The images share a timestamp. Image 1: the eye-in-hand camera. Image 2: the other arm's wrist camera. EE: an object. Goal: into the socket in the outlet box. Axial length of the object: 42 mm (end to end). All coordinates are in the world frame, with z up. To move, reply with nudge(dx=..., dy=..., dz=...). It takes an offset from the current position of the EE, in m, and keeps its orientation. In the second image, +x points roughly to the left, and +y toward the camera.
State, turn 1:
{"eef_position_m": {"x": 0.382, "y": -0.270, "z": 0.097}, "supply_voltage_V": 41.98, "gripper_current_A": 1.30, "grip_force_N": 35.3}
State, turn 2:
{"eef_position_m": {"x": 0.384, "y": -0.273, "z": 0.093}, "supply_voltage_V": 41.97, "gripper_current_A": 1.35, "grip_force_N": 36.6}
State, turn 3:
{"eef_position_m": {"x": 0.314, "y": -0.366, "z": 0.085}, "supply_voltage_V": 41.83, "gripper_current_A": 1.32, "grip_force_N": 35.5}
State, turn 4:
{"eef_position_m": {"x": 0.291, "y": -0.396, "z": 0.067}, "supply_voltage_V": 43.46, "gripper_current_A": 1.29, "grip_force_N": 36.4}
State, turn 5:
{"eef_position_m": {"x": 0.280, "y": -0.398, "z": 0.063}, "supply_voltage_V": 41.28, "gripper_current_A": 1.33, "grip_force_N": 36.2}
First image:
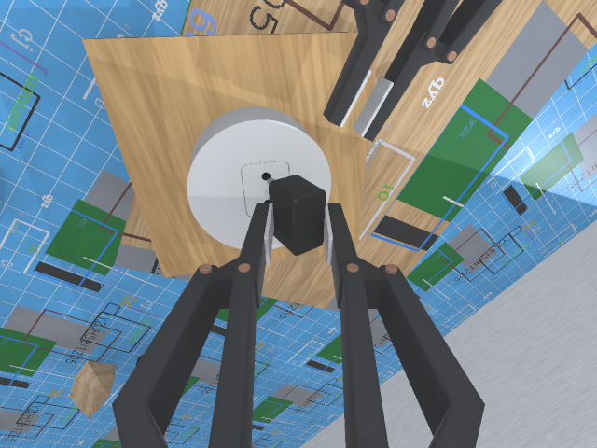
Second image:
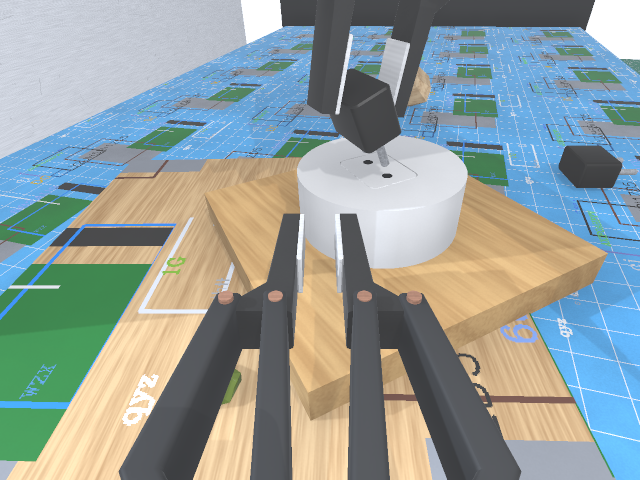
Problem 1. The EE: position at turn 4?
{"x": 0.291, "y": -0.396, "z": 0.067}
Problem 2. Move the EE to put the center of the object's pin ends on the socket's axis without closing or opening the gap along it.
nudge(dx=-0.001, dy=-0.001, dz=0.000)
